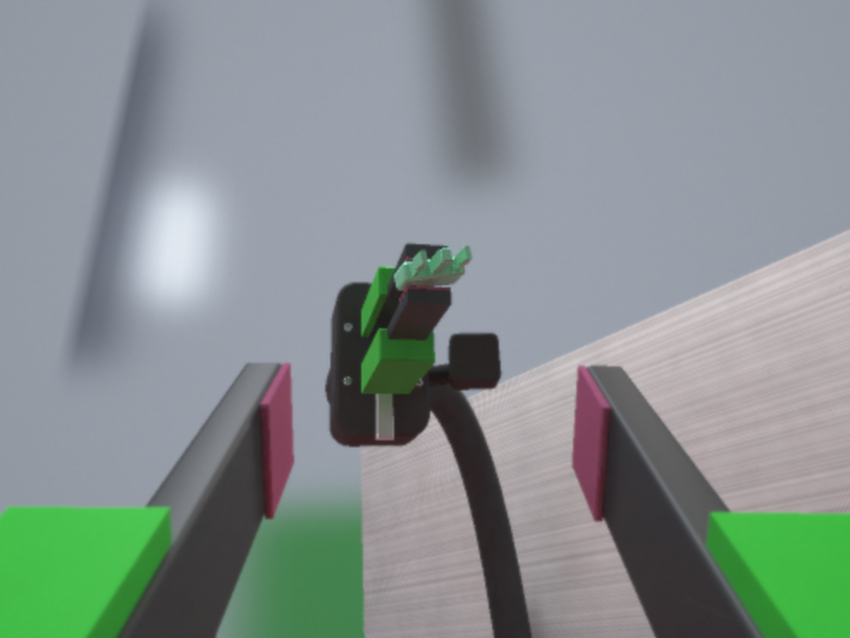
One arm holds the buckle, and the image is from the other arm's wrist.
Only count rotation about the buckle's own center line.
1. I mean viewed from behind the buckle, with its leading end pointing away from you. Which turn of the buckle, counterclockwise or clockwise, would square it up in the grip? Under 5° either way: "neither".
Counterclockwise
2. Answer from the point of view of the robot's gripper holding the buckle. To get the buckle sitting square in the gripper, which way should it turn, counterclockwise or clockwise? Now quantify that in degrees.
11° counterclockwise
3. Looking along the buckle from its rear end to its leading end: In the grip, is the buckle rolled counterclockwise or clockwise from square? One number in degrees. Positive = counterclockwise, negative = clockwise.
-11
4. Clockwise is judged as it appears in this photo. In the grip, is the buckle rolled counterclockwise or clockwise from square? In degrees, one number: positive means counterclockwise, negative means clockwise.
11
